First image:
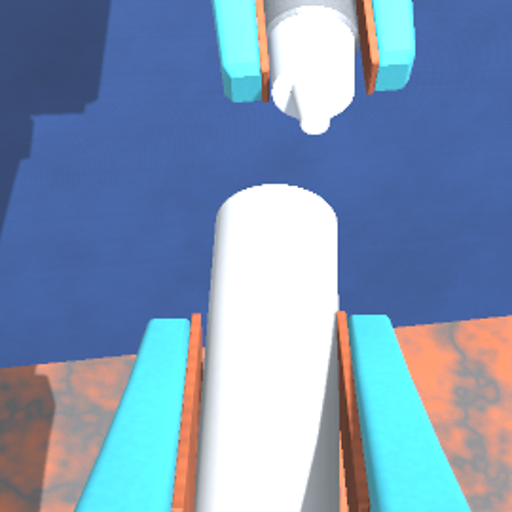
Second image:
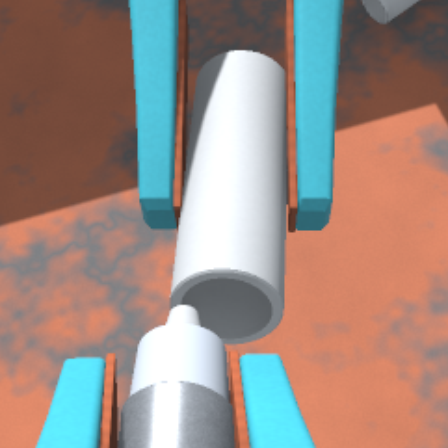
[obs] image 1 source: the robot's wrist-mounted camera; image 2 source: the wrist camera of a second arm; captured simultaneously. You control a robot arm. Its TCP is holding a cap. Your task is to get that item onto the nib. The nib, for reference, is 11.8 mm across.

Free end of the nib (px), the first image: [315, 124]
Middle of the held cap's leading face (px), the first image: [276, 223]
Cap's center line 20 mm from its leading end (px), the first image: [271, 361]
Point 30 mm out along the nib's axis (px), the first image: [325, 327]
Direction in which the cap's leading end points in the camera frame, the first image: [0.01, -0.65, 0.76]
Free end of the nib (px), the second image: [184, 314]
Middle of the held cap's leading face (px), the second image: [226, 309]
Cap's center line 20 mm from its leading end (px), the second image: [234, 203]
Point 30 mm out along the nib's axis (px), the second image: [192, 151]
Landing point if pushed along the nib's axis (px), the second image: [225, 360]
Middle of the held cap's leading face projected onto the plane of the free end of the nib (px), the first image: [275, 172]
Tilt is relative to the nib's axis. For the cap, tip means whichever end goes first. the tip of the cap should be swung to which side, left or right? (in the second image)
right
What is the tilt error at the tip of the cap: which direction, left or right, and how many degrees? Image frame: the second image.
Left, 2°
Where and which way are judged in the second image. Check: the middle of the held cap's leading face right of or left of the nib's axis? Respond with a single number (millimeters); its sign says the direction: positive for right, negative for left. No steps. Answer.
5.4
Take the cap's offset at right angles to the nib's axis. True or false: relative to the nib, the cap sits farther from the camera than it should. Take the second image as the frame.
True
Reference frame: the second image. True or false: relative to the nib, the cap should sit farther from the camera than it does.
False
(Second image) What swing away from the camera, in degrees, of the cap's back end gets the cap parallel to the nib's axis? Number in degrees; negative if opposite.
0
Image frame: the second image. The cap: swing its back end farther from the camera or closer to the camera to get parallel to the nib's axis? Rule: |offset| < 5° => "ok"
ok
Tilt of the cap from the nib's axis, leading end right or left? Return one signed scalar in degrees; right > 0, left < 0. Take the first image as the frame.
2
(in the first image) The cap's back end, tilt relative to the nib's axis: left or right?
Left
